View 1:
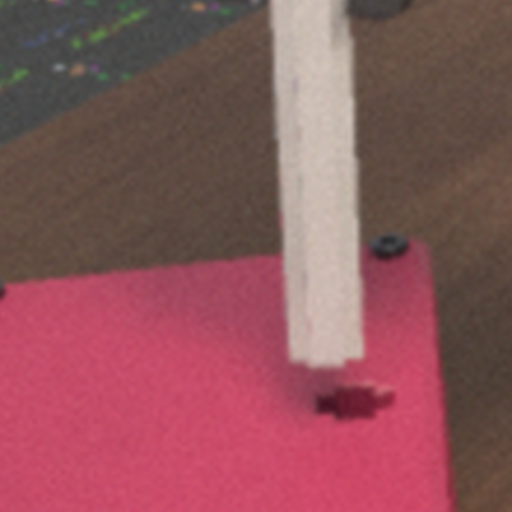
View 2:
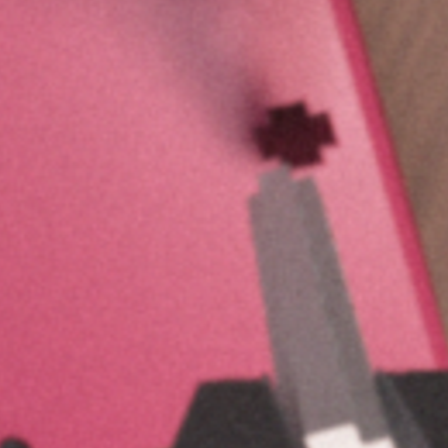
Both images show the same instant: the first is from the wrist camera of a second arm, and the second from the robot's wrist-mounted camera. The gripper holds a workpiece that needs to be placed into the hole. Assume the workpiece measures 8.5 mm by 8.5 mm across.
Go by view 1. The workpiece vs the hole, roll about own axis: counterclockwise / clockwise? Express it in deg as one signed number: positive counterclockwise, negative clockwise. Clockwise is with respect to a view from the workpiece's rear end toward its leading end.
5

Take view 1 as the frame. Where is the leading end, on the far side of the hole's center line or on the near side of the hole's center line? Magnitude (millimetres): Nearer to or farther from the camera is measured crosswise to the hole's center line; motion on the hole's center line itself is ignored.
3.2 mm to the near side

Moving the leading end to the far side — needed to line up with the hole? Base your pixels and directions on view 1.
Yes
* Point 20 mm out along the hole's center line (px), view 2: (304, 227)
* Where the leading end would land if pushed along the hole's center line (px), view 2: (281, 163)
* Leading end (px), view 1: (325, 354)
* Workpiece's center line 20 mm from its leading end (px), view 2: (303, 280)
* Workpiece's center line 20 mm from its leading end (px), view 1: (318, 190)
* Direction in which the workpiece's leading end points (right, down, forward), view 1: [0.05, 0.93, 0.37]
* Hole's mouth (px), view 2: (294, 137)

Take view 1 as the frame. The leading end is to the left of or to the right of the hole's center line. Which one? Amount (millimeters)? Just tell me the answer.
2.8 mm left

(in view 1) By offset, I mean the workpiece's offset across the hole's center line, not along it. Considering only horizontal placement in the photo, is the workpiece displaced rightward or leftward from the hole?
It's displaced leftward.
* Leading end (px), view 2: (284, 199)

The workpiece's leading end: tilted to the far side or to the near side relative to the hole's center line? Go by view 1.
Near side

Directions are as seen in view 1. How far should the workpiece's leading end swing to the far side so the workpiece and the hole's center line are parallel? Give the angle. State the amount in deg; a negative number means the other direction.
6
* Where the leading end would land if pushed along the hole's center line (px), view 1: (333, 416)
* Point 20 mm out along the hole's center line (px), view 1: (335, 250)

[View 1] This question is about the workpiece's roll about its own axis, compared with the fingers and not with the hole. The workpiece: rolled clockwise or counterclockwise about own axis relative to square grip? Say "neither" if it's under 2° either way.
Counterclockwise
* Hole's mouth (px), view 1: (354, 401)

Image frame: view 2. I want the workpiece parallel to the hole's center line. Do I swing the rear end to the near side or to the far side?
Far side

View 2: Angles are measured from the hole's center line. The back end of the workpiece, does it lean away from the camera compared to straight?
No
